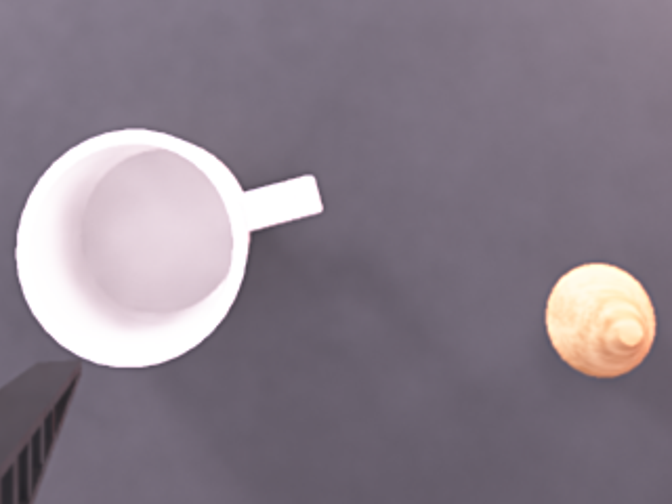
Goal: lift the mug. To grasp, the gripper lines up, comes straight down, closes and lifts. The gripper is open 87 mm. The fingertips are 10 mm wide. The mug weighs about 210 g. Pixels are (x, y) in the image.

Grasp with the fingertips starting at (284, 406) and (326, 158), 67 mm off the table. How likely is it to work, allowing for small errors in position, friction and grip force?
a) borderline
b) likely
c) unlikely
a
